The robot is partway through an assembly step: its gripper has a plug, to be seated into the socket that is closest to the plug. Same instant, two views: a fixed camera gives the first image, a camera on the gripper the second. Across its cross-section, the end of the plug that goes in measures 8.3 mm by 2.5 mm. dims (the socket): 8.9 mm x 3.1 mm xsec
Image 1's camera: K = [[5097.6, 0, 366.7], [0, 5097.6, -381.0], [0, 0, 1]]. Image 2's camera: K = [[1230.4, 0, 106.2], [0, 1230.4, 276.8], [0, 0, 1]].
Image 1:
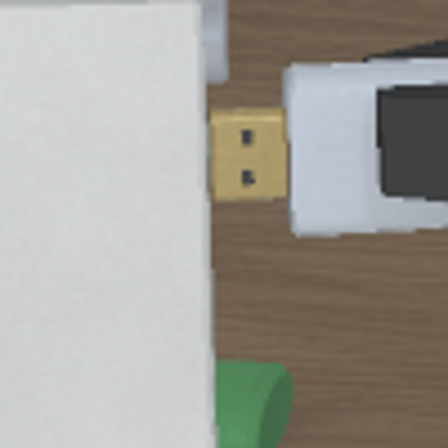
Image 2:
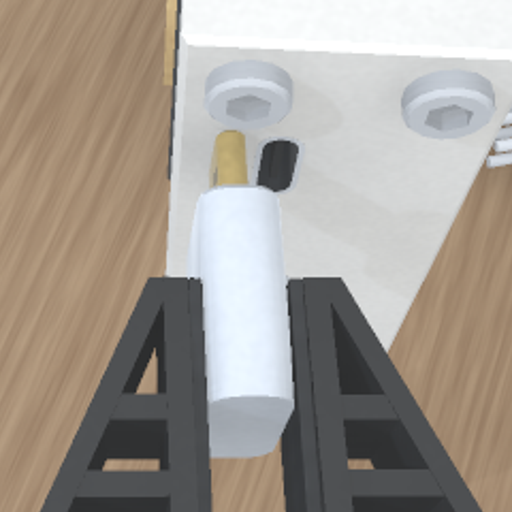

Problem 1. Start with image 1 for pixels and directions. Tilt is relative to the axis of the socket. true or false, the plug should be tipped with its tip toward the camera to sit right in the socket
false

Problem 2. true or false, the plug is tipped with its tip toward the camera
true

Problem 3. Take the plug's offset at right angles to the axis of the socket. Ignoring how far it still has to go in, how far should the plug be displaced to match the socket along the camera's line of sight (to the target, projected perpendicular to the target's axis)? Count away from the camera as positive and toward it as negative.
+5 mm
